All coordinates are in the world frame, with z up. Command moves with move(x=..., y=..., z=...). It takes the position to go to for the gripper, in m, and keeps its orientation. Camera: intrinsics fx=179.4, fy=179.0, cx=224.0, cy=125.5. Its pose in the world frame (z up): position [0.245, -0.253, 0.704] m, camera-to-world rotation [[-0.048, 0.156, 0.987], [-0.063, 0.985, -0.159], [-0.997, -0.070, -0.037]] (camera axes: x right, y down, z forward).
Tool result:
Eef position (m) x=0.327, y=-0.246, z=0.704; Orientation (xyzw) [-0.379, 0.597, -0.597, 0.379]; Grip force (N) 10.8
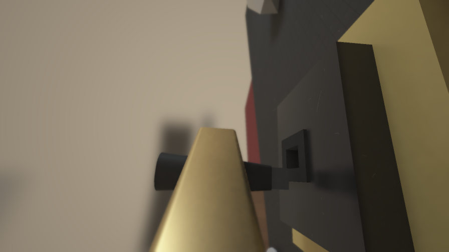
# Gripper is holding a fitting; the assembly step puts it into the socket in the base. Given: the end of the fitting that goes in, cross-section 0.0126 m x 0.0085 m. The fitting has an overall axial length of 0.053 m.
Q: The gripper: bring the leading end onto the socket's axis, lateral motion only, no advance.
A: move(x=0.335, y=-0.255, z=0.704)
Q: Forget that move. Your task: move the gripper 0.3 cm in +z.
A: move(x=0.327, y=-0.246, z=0.707)
